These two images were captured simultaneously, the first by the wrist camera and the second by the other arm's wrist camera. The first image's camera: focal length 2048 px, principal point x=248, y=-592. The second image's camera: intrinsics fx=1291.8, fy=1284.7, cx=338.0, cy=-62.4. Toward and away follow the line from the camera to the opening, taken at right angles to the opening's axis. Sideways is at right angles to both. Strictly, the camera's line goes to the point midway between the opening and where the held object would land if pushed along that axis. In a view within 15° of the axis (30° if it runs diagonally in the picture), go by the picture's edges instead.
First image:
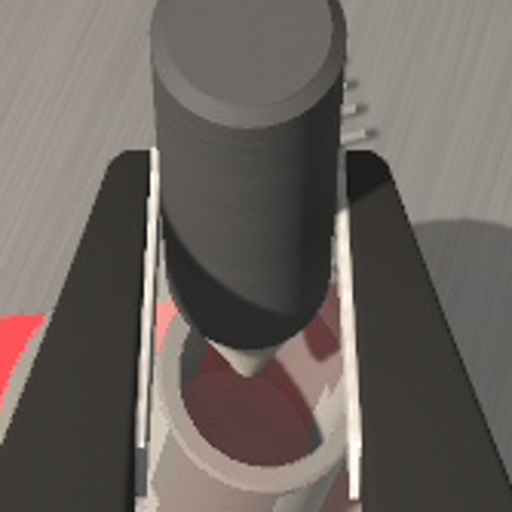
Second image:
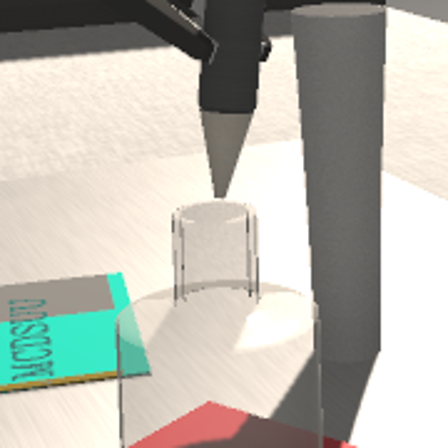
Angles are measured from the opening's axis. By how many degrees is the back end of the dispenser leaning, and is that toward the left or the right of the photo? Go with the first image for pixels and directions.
7.7°, toward the left.

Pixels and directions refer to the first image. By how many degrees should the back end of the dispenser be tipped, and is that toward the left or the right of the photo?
7.7°, toward the right.

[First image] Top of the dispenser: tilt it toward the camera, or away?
Away

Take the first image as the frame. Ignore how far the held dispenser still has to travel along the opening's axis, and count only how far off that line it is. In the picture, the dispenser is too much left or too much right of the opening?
Too much left

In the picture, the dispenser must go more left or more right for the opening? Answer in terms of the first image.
More right
